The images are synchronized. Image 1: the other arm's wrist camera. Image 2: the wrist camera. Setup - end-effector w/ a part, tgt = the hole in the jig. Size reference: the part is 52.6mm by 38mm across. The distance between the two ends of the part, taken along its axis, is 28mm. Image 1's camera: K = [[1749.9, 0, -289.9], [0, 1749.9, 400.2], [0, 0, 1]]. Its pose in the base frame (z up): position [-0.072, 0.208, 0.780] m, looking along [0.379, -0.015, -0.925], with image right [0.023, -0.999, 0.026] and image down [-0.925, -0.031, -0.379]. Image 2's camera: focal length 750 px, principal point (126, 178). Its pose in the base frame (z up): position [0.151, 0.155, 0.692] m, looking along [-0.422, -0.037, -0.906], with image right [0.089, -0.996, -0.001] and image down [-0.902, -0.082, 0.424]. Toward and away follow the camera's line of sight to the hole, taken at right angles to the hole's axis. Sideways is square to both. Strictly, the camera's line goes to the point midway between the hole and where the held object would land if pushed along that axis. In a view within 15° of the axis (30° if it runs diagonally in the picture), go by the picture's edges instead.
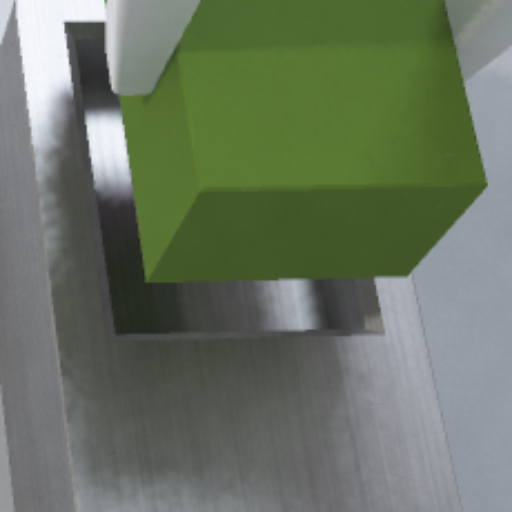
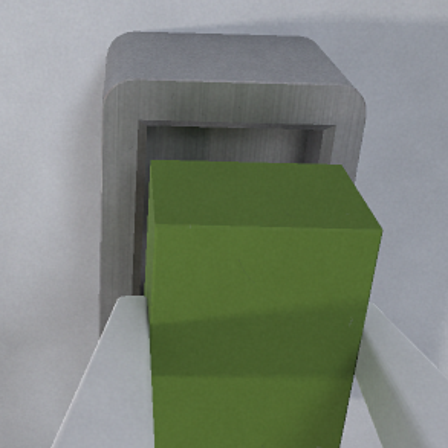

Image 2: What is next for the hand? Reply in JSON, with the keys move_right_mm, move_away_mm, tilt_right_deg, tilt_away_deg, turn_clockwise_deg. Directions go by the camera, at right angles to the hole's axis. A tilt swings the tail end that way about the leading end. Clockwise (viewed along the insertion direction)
{"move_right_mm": 0.1, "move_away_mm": -0.1, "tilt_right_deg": 0, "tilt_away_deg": 0, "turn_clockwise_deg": 0}
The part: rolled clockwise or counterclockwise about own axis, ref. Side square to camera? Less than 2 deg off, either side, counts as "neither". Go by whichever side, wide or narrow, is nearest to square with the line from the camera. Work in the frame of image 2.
clockwise
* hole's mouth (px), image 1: (218, 172)
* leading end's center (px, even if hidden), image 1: (247, 123)
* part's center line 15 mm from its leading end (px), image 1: (280, 67)
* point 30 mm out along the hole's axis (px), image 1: (281, 66)
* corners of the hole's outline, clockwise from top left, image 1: (77, 31), (311, 27), (370, 323), (118, 329)
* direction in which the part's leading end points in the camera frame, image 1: [-0.03, 0.38, 0.93]
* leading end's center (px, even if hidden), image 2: (234, 273)
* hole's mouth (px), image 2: (226, 237)
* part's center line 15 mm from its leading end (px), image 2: (244, 314)
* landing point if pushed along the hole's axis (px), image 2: (225, 238)
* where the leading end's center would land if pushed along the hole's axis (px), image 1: (218, 173)
